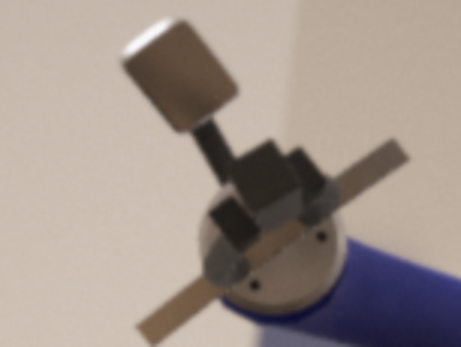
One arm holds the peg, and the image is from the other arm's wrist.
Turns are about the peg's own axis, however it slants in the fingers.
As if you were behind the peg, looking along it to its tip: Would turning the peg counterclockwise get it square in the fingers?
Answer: no
